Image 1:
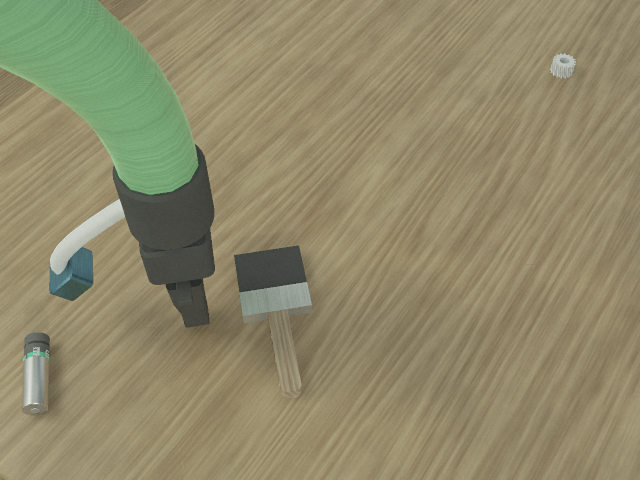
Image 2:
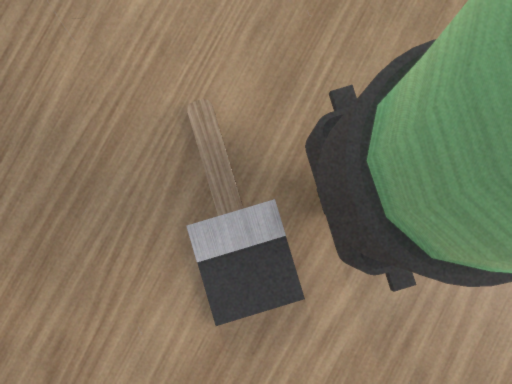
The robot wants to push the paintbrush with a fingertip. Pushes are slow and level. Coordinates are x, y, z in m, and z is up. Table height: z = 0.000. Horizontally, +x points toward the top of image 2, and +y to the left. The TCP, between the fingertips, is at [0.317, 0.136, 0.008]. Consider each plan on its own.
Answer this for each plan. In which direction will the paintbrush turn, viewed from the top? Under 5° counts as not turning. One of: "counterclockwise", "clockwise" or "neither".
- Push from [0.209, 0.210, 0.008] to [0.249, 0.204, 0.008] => neither
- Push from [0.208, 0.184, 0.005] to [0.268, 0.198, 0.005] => neither
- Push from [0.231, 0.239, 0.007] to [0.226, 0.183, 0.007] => counterclockwise
